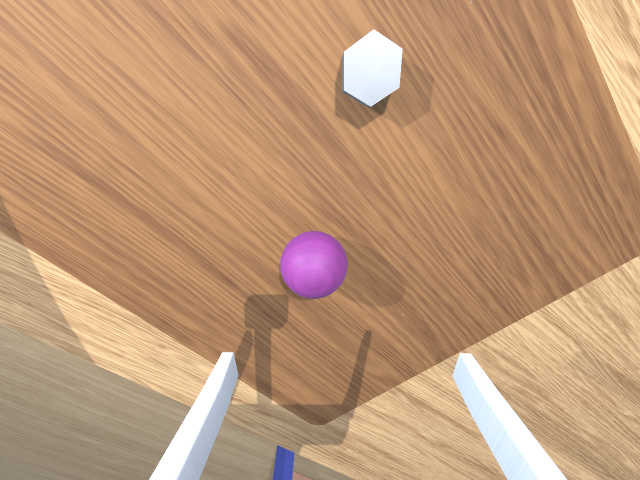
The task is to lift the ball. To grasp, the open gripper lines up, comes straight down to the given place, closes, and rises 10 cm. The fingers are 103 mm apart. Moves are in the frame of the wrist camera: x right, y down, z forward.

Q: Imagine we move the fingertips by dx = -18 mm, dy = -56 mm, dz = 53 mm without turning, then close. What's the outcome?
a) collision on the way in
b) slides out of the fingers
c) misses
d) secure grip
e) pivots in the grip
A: b

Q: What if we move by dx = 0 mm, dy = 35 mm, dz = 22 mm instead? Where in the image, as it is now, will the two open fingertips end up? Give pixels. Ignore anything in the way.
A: [248, 408] and [435, 410]

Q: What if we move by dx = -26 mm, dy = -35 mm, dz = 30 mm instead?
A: [207, 280] and [384, 280]
